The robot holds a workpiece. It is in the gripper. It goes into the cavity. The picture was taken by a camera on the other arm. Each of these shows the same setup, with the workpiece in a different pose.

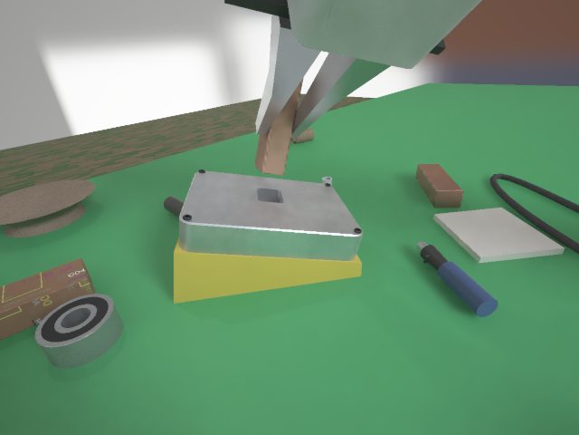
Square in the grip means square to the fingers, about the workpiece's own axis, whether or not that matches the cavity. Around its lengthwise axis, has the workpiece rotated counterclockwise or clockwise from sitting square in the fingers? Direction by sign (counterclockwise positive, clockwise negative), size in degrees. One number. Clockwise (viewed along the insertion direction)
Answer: 0
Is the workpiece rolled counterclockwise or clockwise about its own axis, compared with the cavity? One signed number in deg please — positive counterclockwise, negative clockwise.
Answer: 12
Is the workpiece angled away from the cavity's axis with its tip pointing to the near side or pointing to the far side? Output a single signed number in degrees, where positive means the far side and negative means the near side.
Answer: -8
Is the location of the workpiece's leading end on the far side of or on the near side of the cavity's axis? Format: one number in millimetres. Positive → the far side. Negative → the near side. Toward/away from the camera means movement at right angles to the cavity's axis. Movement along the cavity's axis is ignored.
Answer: 19
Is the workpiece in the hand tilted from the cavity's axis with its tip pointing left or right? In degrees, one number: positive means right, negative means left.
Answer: -2
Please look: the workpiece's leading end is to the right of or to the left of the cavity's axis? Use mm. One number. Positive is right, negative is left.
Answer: -4
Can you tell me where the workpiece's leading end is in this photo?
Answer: [268, 170]
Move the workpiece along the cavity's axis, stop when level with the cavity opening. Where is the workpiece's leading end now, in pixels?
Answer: [266, 185]
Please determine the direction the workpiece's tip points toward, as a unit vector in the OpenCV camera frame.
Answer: [-0.20, 0.93, 0.31]

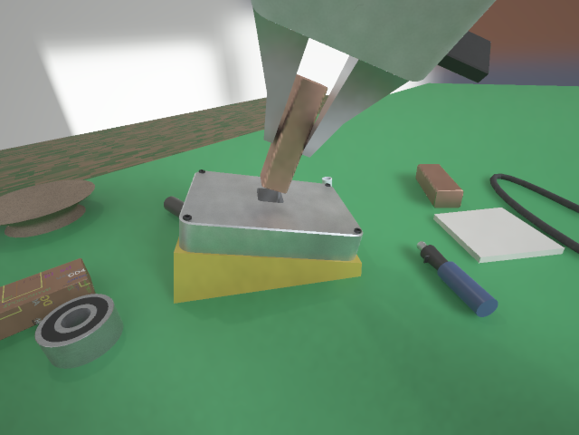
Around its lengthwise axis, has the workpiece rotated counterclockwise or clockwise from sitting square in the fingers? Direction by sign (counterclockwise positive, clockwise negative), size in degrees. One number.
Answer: 10
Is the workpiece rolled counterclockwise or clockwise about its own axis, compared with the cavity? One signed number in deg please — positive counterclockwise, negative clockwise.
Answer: 0
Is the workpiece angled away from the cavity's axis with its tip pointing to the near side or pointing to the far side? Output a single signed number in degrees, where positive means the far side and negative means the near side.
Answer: -1
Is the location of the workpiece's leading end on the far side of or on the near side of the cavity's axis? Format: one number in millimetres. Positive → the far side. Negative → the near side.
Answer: -9
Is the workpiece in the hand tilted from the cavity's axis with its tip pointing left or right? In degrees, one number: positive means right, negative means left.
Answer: -11
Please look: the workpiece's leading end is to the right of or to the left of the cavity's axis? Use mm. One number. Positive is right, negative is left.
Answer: 1
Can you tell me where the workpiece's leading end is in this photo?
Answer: [272, 184]
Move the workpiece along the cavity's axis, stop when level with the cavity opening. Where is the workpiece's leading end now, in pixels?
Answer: [270, 199]
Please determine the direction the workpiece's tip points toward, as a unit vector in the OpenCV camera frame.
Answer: [-0.35, 0.84, 0.42]

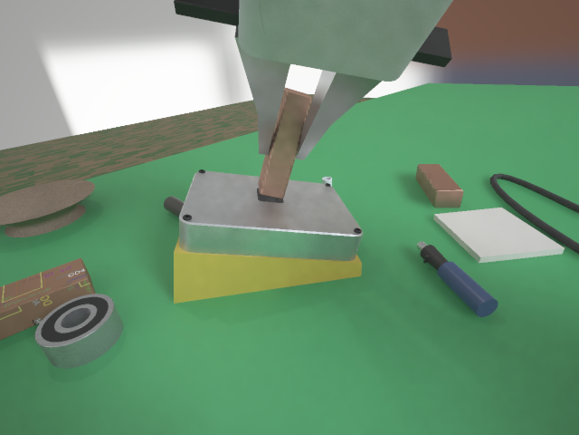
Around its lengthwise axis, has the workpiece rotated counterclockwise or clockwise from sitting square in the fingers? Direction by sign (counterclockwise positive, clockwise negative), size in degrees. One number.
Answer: 2
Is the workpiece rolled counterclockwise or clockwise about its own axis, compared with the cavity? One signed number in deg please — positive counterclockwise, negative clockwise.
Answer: 0
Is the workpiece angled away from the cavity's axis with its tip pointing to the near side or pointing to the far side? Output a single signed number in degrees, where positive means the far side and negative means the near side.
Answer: -1
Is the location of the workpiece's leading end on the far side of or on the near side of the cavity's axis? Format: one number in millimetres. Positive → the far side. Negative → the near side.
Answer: 3
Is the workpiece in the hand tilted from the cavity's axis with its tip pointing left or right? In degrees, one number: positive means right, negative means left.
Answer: -6
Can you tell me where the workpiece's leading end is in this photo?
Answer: [270, 190]
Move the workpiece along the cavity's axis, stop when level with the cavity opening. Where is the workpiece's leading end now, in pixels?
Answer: [269, 193]
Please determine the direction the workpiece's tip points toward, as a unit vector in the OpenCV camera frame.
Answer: [-0.27, 0.86, 0.43]

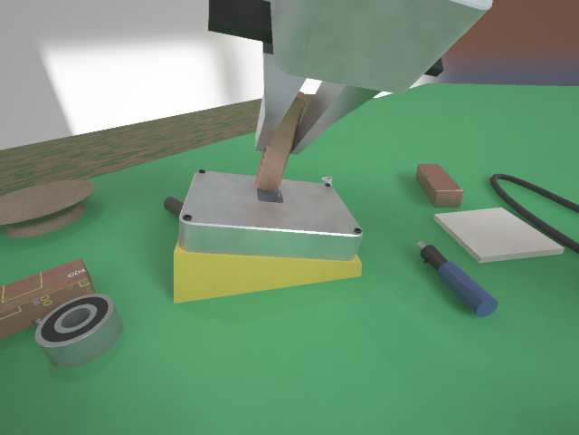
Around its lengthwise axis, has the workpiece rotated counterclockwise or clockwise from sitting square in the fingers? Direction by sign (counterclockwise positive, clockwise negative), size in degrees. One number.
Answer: -12
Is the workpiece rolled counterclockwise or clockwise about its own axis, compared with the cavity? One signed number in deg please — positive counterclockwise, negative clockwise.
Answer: -4
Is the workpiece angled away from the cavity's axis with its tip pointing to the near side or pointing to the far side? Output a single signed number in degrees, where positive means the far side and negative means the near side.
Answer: 4
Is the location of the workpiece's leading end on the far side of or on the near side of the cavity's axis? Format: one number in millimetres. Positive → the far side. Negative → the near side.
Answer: 19
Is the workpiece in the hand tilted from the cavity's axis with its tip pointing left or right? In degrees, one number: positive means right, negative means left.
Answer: -7
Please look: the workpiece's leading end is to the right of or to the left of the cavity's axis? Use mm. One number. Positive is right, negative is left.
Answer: -4
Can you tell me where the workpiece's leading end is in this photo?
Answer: [266, 183]
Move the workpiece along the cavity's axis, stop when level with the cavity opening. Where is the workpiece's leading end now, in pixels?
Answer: [266, 185]
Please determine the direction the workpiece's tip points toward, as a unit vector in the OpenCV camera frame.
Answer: [-0.29, 0.82, 0.50]

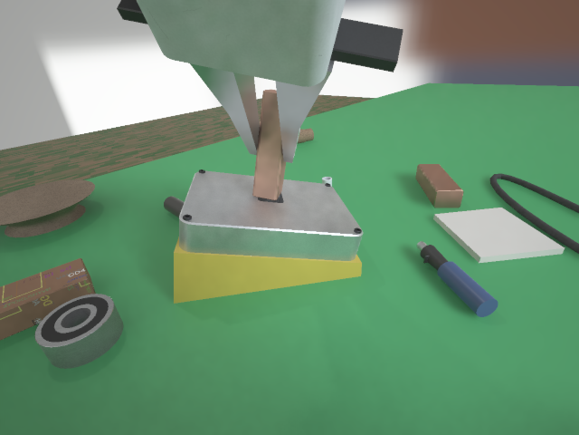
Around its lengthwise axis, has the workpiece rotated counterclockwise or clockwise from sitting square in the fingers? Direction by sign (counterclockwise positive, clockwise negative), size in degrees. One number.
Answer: 0
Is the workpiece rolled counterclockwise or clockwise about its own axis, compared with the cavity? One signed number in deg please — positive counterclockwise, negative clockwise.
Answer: -18
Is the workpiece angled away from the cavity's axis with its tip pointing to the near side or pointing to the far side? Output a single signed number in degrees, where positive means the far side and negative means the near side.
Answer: -2
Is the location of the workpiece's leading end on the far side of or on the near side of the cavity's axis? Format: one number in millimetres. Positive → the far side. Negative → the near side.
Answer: 2
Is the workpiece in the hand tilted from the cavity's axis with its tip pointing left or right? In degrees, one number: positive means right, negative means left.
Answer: 1
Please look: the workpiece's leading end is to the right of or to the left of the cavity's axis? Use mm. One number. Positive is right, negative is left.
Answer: -2
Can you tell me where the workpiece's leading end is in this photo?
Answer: [267, 193]
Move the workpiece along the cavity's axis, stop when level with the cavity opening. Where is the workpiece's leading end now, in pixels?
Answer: [267, 194]
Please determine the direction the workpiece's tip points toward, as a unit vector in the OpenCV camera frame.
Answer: [-0.14, 0.89, 0.42]

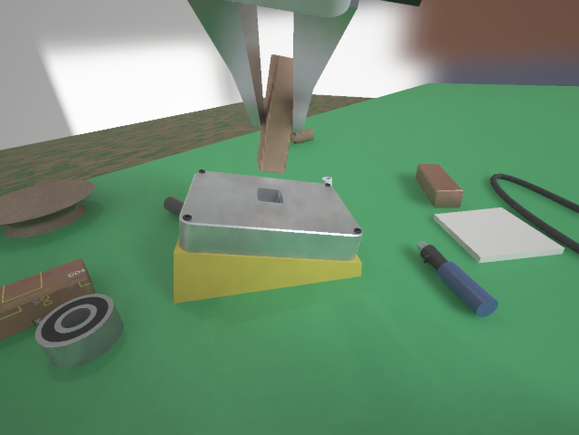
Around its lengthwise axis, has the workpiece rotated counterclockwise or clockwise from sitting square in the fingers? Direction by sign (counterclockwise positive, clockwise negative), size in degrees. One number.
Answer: 18
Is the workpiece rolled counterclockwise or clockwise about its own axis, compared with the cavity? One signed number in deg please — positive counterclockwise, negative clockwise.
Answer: 2
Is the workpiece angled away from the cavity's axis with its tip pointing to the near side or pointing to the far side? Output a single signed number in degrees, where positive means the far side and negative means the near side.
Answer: 0
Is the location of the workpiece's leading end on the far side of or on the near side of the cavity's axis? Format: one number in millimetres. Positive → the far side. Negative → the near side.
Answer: 2
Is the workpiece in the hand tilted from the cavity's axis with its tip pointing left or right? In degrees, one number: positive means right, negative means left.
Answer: -1
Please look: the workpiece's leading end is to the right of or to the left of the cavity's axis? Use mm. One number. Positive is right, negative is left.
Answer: -3
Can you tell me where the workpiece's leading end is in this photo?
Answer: [270, 166]
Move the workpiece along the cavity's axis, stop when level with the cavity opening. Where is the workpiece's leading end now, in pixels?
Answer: [266, 193]
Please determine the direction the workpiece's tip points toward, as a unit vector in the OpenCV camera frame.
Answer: [-0.18, 0.88, 0.45]

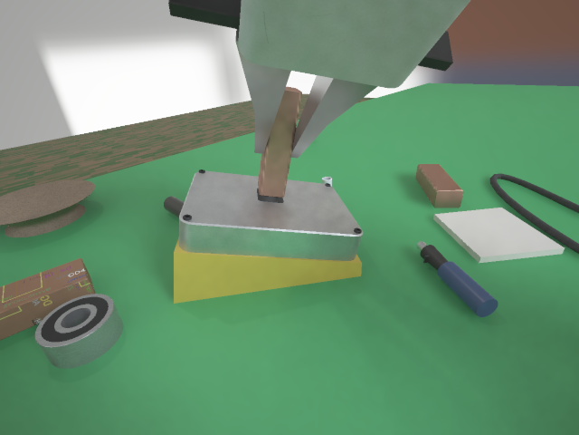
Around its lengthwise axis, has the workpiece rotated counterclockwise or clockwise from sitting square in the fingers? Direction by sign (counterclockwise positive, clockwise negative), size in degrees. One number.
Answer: 0
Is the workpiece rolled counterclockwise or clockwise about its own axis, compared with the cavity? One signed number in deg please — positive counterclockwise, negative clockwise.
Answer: 0
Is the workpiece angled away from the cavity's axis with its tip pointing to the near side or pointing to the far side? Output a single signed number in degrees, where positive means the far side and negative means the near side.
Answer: 0
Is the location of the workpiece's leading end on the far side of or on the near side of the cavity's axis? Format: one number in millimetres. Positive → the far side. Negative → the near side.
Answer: 0
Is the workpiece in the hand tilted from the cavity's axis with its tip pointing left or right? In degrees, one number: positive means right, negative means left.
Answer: 0
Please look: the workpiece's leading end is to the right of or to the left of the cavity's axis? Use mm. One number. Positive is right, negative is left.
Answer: 0
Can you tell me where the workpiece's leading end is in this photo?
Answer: [270, 190]
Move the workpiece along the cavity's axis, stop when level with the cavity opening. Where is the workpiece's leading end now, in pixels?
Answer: [269, 195]
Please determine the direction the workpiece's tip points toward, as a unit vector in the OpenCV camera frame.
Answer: [-0.17, 0.88, 0.45]

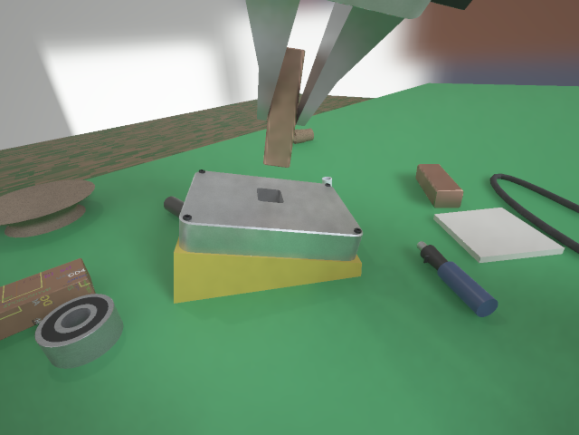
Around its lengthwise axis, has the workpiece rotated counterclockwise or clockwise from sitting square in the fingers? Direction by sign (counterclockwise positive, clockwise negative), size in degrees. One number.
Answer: -8
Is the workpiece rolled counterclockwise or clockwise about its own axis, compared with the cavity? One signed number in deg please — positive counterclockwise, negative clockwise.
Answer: -8
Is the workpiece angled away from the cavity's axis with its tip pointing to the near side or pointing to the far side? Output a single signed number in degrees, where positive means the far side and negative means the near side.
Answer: -1
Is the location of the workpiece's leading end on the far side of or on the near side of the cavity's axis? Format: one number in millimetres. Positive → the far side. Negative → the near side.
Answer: 1
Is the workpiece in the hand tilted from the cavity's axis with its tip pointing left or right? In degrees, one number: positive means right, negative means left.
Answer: 2
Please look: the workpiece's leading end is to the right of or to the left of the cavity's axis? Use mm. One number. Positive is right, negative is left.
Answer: 2
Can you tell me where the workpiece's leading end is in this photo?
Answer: [276, 161]
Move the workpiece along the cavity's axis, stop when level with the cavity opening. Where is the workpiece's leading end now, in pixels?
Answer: [271, 194]
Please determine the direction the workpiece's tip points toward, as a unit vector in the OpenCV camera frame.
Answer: [-0.13, 0.89, 0.43]
